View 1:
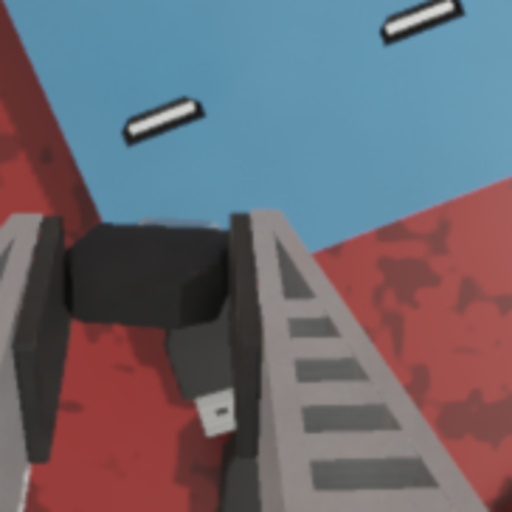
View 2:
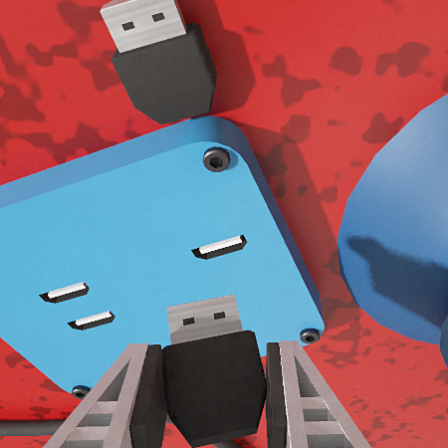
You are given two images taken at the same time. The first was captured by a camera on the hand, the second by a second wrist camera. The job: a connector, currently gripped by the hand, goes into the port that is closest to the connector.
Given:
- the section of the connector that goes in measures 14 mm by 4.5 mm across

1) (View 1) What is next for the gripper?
Tilt the connector's tail end 12° to the right and 10° away from the viewer, pivoting on its tip. Twist it 21° anticlockwise, as seen from its tail end. Move the connector 3.6 mm to the left and 8.0 mm toward the viewer. Then guide it straight in.
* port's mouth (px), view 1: (161, 119)
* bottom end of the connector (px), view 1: (178, 234)
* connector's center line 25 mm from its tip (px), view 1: (129, 298)
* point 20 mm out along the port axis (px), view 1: (156, 165)
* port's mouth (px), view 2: (220, 248)
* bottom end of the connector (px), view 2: (201, 304)
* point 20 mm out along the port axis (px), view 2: (218, 312)
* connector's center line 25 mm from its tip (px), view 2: (223, 429)
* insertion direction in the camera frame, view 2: [-0.03, -0.64, 0.77]
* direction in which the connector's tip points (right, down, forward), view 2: [-0.22, -0.76, 0.61]
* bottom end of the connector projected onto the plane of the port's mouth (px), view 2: (206, 224)
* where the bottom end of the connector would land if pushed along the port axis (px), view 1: (180, 166)
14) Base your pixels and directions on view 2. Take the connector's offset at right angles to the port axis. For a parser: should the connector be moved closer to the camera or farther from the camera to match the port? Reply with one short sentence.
It should be moved farther from the camera.
